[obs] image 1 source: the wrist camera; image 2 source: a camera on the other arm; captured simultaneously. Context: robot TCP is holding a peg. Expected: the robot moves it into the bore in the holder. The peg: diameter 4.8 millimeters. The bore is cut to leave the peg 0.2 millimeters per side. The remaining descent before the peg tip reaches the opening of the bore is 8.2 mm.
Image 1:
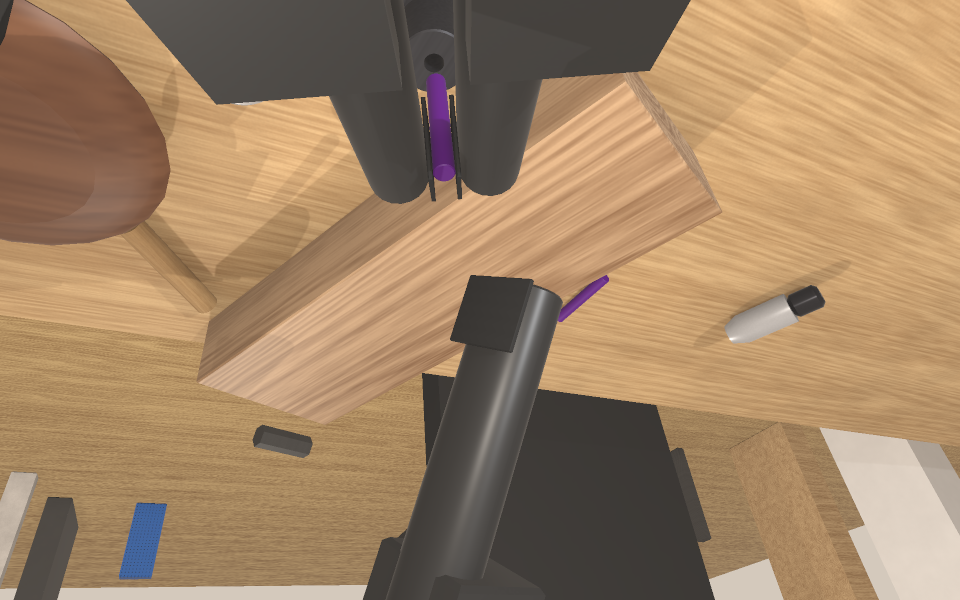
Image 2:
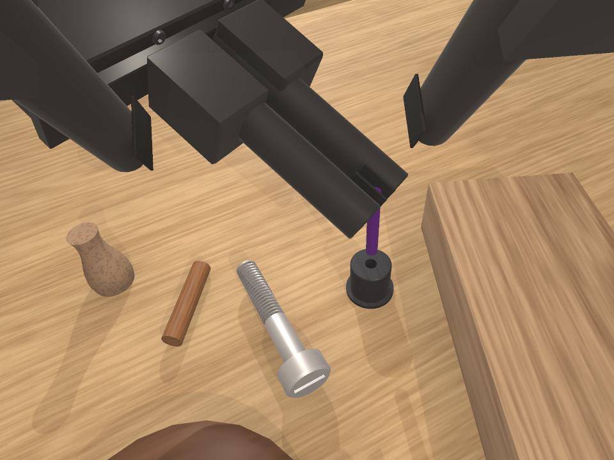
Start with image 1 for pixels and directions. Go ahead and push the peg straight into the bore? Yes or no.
Yes. It's lined up and straight, so guide it straight in.
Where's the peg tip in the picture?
(435, 81)
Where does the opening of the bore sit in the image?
(434, 63)
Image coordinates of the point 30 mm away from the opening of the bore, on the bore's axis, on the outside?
(441, 138)
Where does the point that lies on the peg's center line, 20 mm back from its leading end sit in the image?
(440, 132)
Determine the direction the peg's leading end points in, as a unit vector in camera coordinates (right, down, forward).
[-0.10, -0.80, 0.59]
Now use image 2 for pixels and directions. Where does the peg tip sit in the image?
(371, 251)
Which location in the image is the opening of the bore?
(370, 263)
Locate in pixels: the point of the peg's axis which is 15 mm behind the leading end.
(372, 226)
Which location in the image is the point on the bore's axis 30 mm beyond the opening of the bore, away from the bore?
(373, 214)
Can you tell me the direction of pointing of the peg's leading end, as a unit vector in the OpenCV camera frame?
[0.08, 0.68, 0.73]
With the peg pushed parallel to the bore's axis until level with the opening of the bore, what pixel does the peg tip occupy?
(370, 263)
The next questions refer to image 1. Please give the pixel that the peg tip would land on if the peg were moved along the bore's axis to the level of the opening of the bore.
(434, 63)
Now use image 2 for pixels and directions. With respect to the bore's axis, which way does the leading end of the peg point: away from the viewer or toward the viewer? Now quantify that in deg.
0.0°
